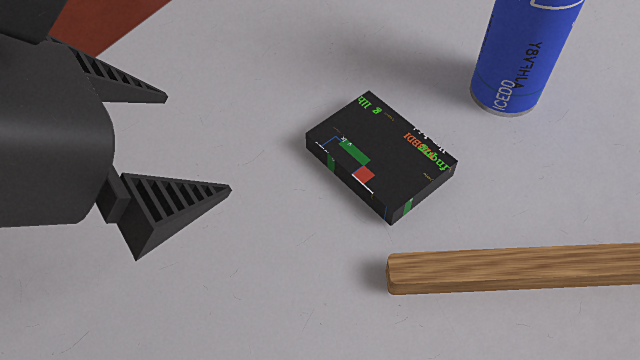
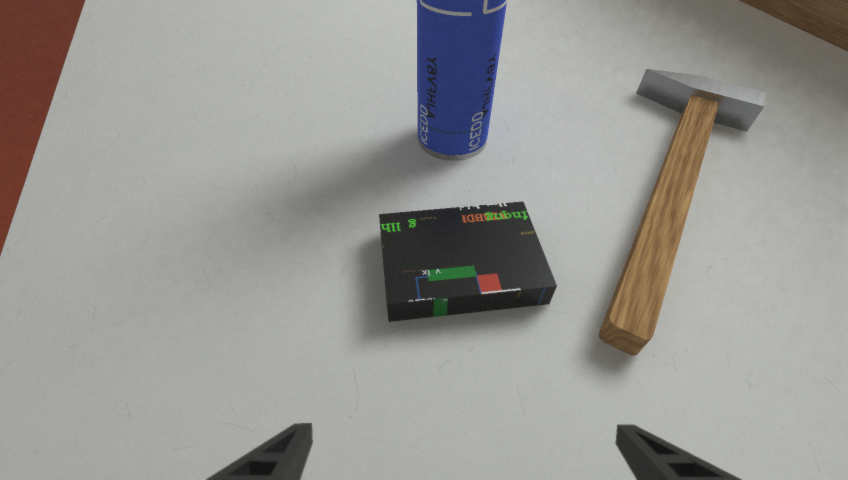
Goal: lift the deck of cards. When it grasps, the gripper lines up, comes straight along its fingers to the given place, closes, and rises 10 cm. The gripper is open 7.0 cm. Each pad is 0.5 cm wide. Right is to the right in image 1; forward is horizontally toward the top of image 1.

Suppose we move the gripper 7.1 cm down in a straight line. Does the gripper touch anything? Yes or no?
No
